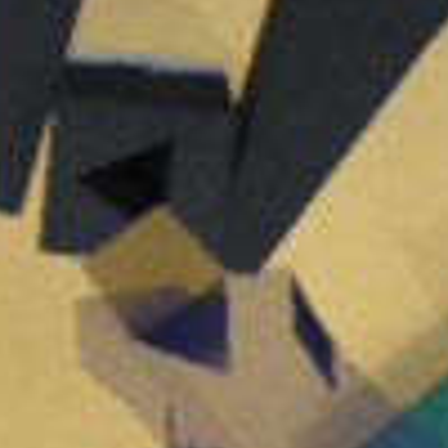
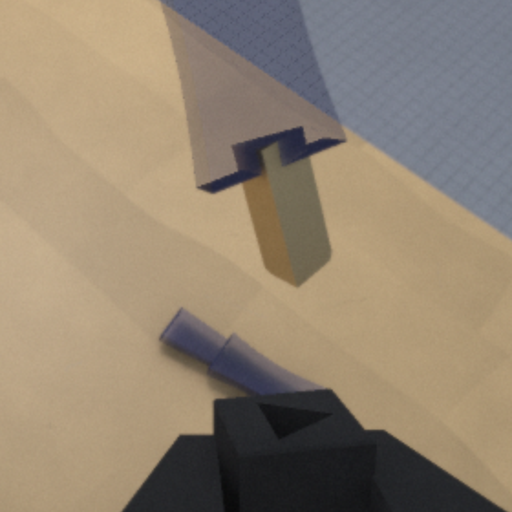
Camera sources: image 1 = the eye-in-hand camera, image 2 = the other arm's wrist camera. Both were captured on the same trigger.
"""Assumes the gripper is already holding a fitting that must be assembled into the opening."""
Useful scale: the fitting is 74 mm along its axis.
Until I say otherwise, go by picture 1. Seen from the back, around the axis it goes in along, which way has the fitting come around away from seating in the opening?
Counterclockwise
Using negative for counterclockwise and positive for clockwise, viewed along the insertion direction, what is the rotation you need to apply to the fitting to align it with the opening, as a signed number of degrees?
+10°
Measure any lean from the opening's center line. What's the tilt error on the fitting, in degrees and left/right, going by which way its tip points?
15° left
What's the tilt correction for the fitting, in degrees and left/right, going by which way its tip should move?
15° right
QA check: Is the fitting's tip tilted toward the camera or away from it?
The tip is tilted 2° toward the camera.
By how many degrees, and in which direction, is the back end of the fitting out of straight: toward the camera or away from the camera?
2°, away from the camera
